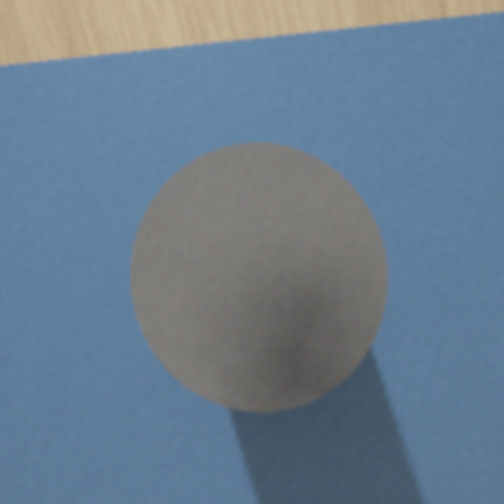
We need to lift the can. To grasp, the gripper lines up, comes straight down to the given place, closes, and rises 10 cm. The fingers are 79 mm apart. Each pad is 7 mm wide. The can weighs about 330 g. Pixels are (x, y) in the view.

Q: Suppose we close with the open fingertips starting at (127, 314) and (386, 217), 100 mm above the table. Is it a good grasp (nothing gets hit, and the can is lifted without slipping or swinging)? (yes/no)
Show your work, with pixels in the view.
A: Way in: clear.
The fingers overlap it by 22 mm from their tips.
Width at the pads: 65 mm
Once gripped, the pads press on it about 10° from head-on.
Weight: about 330 g
Center of mass: (270, 298), 7 mm horizontally from the middle of where it's gripped
The pads can hold that.
Answer: yes
